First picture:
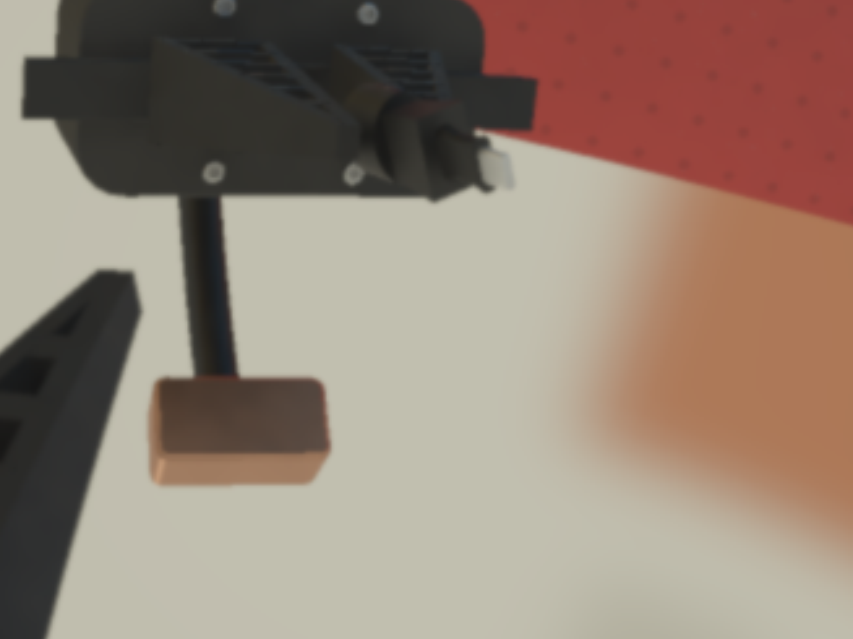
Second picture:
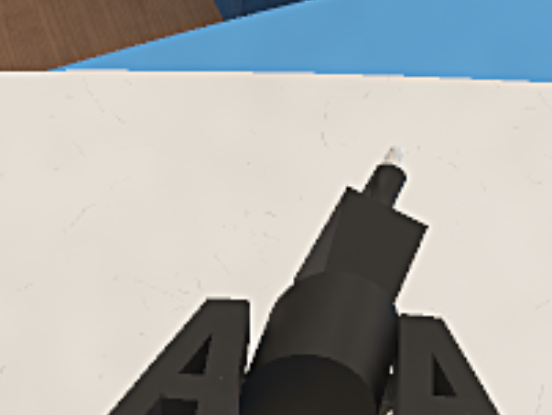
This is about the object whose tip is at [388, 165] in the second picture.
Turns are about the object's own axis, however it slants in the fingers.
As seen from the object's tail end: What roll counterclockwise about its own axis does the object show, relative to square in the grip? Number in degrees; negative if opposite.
-20
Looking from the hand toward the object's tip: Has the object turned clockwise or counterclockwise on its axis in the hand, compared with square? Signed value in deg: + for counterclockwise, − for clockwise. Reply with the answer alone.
-20
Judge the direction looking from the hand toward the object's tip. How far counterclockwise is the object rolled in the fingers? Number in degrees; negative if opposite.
-20
